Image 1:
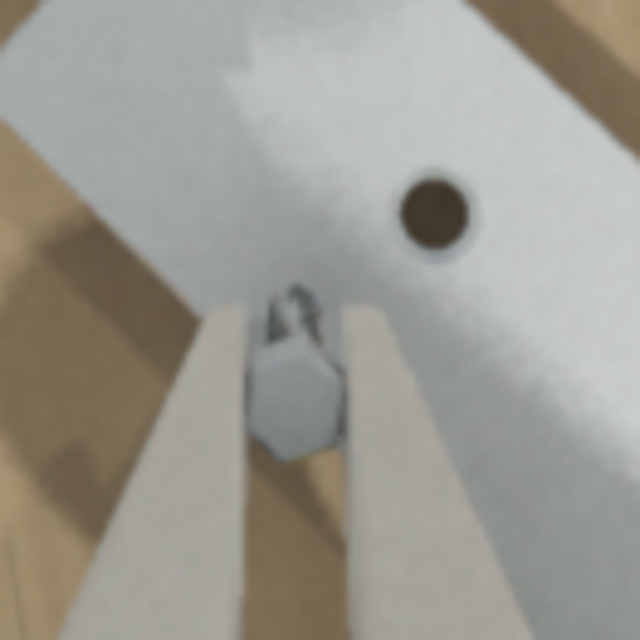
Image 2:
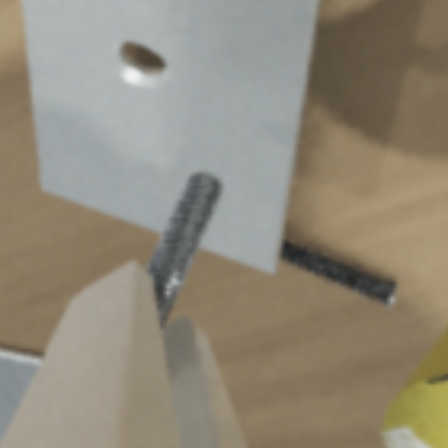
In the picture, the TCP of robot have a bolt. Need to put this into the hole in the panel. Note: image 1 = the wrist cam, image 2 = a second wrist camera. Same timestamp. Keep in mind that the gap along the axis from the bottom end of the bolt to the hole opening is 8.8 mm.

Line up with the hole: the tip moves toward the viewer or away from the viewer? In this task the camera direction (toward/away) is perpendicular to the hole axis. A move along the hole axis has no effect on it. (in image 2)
Toward

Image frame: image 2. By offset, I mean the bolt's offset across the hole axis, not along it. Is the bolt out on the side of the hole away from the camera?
Yes
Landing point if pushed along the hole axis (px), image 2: [236, 118]
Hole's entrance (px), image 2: [139, 64]
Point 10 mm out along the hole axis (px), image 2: [101, 136]

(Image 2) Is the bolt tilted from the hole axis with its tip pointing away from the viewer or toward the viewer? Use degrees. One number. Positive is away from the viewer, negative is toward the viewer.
5
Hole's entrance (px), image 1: [434, 215]

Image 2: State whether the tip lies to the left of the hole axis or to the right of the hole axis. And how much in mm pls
Right, 11.9 mm

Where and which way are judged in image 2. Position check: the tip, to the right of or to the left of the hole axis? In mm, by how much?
Right, 11.9 mm
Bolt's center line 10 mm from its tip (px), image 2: [172, 257]
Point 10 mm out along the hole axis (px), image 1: [435, 231]
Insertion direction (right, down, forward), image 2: [0.38, -0.71, 0.59]
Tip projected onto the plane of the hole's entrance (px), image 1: [301, 293]
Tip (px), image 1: [294, 311]
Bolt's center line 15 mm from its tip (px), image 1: [294, 363]
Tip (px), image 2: [207, 182]

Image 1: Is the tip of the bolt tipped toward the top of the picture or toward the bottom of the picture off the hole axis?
Up

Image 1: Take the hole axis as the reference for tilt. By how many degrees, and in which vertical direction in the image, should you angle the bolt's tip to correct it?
4° down

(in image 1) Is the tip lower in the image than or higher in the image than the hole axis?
Lower

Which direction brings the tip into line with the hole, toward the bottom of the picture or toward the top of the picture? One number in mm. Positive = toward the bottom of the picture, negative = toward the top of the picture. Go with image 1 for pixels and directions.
-5.8

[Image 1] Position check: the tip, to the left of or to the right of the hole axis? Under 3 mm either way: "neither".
Left
